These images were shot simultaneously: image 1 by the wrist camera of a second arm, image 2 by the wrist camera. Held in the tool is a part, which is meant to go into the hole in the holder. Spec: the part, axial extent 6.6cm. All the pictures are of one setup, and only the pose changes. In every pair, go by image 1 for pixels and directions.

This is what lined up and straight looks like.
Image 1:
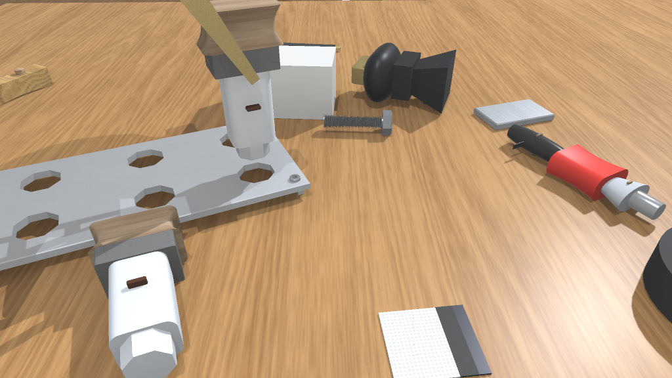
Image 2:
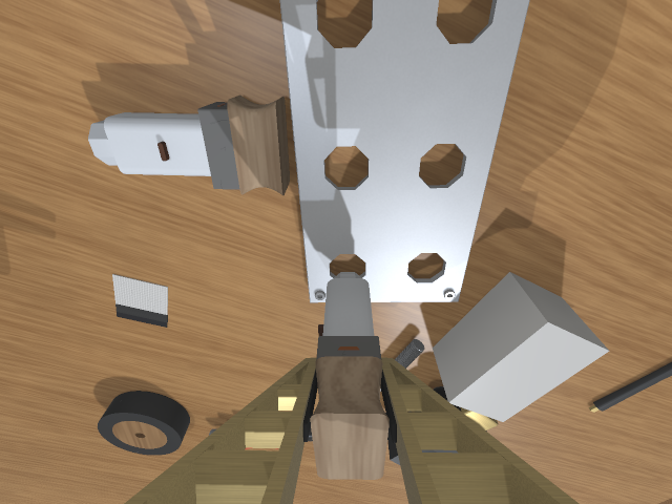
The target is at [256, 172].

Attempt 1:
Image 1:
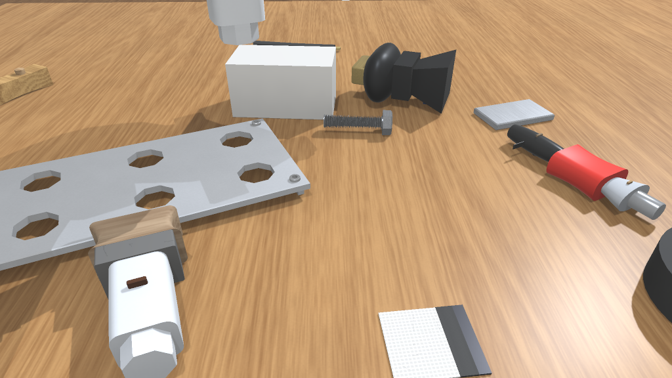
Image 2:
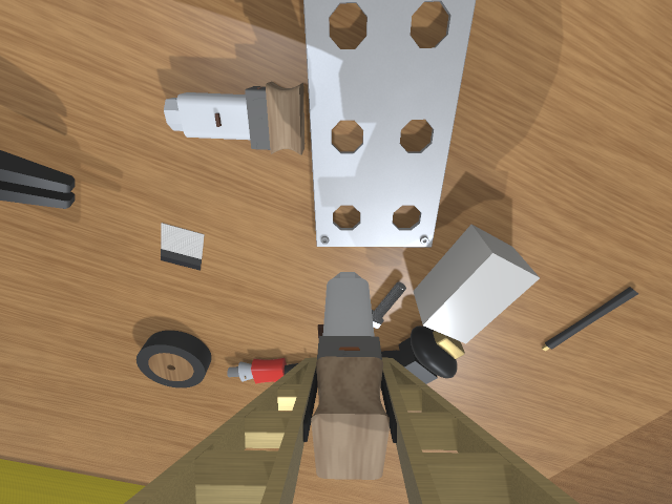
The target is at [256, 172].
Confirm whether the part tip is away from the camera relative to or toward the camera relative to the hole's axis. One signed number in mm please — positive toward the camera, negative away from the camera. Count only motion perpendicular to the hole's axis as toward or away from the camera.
0.0

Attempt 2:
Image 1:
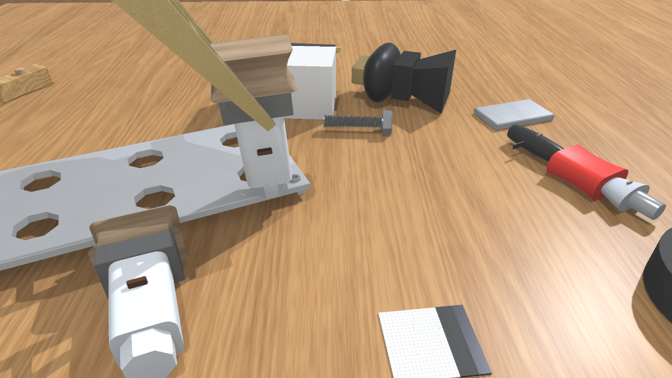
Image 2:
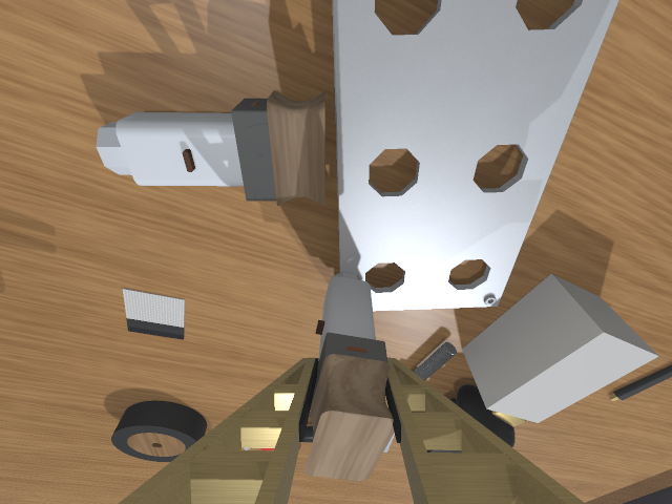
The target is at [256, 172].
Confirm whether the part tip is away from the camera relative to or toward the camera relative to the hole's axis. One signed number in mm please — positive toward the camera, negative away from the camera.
+15.5
